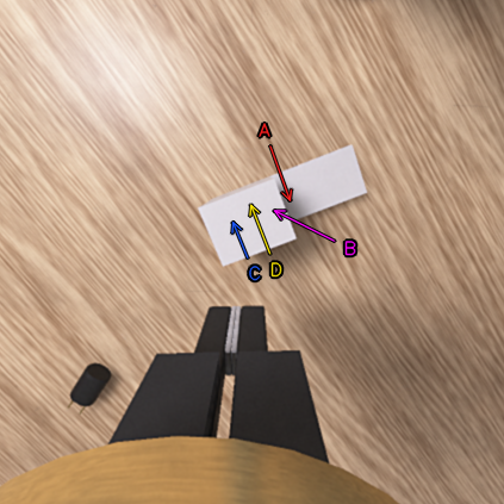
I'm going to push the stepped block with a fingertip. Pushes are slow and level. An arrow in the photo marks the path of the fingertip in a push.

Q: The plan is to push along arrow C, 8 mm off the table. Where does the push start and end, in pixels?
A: From (247, 258) to (233, 222)

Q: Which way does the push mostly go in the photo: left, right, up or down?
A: up

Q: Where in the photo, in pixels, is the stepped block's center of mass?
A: (262, 209)

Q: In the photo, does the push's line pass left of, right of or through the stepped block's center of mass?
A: Left of it

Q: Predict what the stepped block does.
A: It slides, and turns clockwise by about 20° (seen from above).
